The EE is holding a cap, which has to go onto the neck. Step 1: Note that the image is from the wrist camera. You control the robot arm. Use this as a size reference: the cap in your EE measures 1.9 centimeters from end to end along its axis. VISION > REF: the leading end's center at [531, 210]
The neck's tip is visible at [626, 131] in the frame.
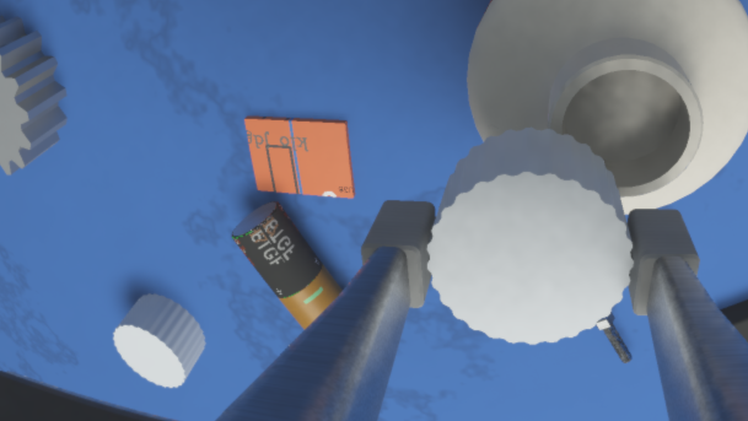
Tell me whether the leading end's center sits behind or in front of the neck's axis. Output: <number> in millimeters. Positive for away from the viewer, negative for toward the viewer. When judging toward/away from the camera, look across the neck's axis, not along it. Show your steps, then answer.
Leading end at [531, 210], neck at [626, 131]
Gap along the axis ≈ 3.7 mm
Pushed straight on, it lands at [532, 200]
Its miss has a component of 65.4 px away from the viewer
Scale that way ≈ 4.6 px/mm
Offset = 65.4 / 4.6 = 14.2 mm
Final answer: 14.2
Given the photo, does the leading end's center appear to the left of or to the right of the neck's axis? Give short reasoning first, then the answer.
Leading end at [531, 210], neck at [626, 131]
Gap along the axis ≈ 3.7 mm
Pushed straight on, it lands at [532, 200]
Its miss has a component of 96.9 px to the left
Scale that way ≈ 5.24 px/mm
Offset = 96.9 / 5.24 = 18.5 mm
Final answer: left
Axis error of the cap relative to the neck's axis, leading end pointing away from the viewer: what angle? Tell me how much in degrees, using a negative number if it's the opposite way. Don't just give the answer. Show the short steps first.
If it were straight, the cap would be seen about 33° from end-on
It's seen about 28° from end-on
Its rear end leans 33 - 28 = 5° toward the viewer, so its leading end points away from the viewer
Final answer: 5
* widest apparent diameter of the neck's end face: 151 px
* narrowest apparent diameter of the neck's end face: 136 px
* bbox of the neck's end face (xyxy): [550, 58, 700, 196]
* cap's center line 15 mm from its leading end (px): [530, 252]
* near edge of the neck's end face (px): [625, 58]
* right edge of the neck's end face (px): [700, 128]
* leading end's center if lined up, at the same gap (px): [628, 140]
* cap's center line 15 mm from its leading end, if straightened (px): [527, 258]
